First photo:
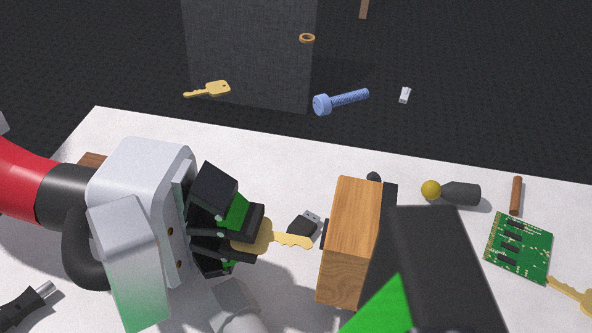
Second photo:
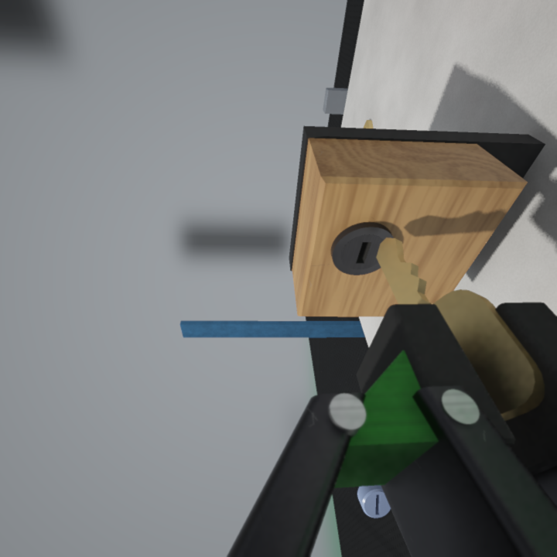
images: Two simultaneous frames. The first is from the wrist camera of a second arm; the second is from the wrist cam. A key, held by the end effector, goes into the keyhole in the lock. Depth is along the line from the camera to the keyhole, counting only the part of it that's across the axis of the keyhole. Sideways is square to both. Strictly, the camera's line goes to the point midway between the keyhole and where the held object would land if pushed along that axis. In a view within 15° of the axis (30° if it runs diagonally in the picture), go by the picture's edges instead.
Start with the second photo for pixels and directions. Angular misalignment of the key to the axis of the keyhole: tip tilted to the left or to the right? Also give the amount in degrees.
Left, 2 degrees
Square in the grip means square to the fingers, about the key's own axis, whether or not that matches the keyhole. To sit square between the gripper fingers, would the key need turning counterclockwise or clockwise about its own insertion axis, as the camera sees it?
Counterclockwise
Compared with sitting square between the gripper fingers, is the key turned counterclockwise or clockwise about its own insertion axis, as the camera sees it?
Clockwise
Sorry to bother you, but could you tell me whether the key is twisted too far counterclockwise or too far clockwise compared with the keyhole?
Clockwise
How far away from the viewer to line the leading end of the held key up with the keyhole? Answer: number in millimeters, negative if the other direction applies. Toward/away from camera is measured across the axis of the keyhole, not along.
+4.5
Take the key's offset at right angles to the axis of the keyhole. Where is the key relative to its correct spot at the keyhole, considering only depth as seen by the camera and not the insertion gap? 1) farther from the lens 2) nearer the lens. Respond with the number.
2
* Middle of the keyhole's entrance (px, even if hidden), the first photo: (322, 233)
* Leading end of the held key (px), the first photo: (312, 245)
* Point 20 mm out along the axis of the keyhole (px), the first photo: (291, 226)
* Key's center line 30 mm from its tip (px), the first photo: (266, 236)
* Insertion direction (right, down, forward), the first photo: [0.98, 0.19, -0.11]
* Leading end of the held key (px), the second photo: (386, 242)
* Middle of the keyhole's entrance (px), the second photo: (363, 252)
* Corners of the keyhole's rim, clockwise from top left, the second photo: (362, 242), (371, 242), (364, 263), (355, 263)
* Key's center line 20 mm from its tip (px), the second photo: (413, 291)
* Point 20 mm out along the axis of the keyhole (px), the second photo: (381, 299)
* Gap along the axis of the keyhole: 4.4 mm
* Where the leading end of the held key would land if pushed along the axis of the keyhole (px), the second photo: (382, 233)
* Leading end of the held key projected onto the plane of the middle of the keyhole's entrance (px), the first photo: (319, 246)
